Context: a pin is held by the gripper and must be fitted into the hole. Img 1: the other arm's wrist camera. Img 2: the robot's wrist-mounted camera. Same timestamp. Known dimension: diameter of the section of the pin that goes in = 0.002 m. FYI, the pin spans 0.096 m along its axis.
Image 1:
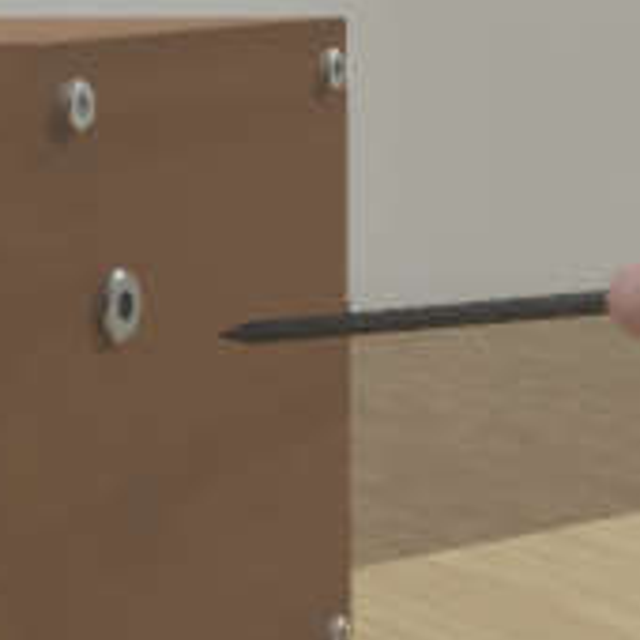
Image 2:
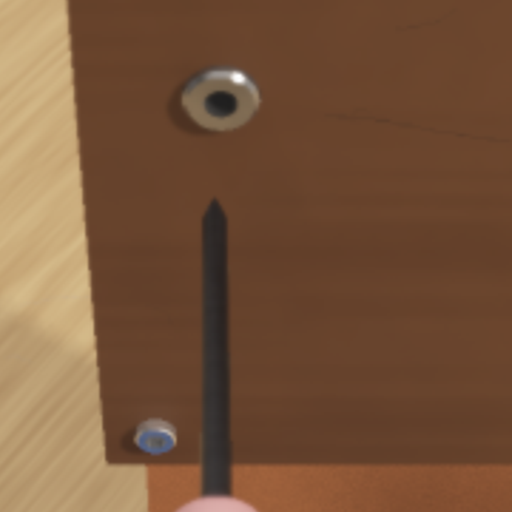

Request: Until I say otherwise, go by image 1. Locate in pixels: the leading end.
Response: (219, 335)
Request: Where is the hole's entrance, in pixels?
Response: (125, 306)
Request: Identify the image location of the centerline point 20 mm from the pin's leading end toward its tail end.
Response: (433, 317)
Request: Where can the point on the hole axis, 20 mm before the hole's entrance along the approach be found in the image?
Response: (330, 320)
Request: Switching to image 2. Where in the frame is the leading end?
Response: (214, 199)
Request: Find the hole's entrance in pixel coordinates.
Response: (220, 104)
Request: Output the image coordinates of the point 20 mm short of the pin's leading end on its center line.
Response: (215, 359)
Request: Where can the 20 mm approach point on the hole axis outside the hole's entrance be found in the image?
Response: (219, 273)
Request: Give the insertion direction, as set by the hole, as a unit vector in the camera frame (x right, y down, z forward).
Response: [0.01, -0.76, 0.65]
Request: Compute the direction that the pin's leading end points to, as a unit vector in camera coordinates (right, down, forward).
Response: [0.00, -0.66, 0.75]
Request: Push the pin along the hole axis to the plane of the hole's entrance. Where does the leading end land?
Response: (215, 122)
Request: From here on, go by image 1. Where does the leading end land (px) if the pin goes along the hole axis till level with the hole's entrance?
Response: (123, 328)
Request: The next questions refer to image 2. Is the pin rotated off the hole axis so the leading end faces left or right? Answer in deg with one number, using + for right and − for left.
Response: -1
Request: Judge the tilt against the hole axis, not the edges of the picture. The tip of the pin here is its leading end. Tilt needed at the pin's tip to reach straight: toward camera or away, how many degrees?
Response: Toward, 8°
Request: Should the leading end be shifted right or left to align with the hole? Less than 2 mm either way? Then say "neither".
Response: neither
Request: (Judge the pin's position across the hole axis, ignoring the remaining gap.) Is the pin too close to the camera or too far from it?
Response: Too far
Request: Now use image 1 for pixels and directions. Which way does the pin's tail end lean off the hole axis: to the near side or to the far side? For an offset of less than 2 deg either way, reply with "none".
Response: none
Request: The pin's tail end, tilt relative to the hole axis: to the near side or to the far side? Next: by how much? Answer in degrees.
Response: 1 deg to the near side
